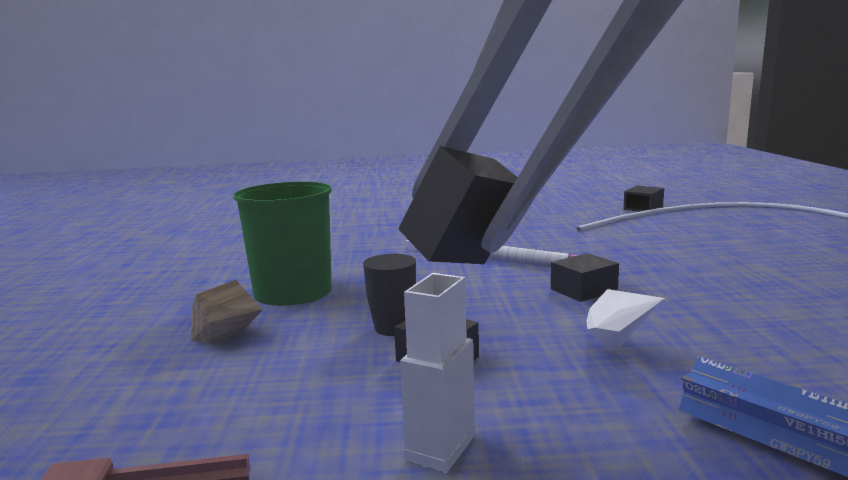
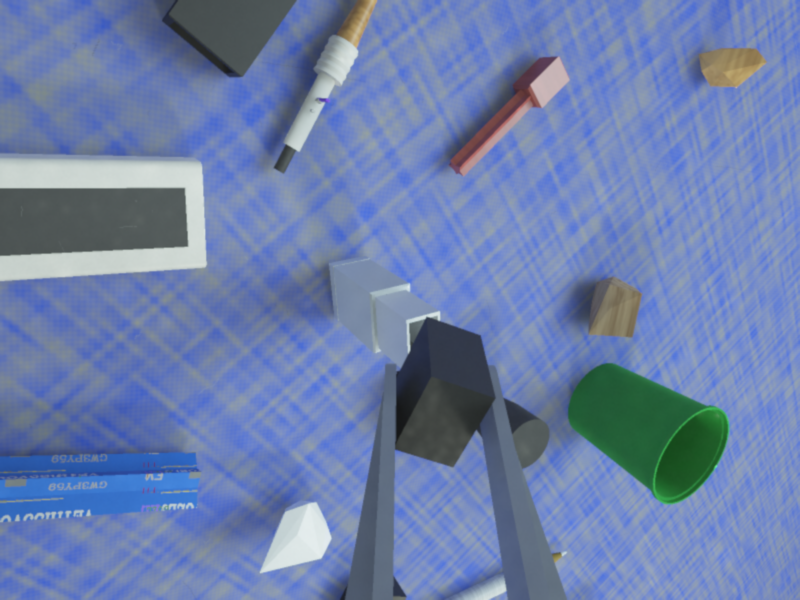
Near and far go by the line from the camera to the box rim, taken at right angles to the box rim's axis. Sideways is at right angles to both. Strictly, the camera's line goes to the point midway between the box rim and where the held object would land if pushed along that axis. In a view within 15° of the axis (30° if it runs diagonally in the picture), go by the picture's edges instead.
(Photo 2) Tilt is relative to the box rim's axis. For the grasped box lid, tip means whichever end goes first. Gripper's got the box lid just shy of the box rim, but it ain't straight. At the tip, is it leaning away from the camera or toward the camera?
Away
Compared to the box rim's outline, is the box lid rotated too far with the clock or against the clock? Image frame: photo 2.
with
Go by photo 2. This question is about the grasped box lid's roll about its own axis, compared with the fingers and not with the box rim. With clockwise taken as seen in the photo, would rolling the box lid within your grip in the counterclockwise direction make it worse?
No
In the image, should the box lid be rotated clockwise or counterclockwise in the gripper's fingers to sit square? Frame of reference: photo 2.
counterclockwise
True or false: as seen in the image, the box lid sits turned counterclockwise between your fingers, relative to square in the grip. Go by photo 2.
False
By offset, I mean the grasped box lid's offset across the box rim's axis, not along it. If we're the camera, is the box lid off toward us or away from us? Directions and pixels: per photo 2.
toward us
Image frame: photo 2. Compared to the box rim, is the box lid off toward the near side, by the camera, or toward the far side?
Toward the near side, 4 mm.
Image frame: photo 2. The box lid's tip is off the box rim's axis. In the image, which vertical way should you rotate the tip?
Down
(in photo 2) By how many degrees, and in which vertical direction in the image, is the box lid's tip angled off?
24° up
